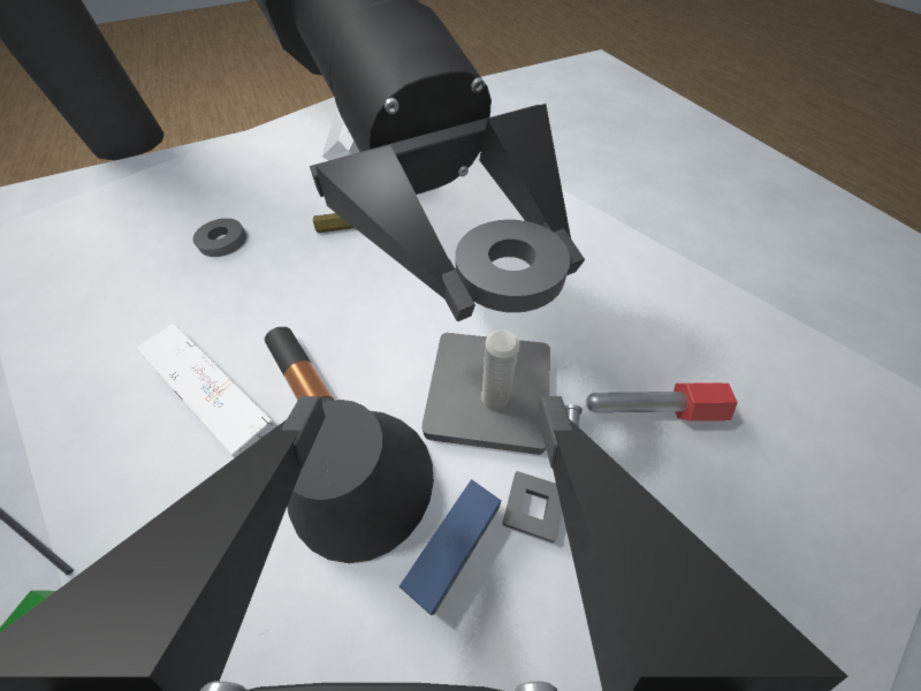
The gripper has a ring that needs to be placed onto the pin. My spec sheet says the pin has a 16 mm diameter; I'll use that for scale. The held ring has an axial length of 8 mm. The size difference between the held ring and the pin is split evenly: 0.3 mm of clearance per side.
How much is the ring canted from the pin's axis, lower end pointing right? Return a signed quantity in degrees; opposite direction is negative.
0.5
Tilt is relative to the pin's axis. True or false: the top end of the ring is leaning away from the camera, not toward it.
True
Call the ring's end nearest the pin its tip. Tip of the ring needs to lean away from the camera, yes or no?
Yes
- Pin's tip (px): (502, 341)
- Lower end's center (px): (510, 272)
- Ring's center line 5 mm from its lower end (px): (511, 261)
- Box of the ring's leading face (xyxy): [455, 237, 564, 313]
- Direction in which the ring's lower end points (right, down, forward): [0.02, 0.59, 0.81]
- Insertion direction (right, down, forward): [0.02, 0.56, 0.83]
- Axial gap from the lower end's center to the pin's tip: 0.0448 m
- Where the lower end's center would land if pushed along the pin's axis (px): (501, 341)
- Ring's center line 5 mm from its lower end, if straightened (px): (511, 262)
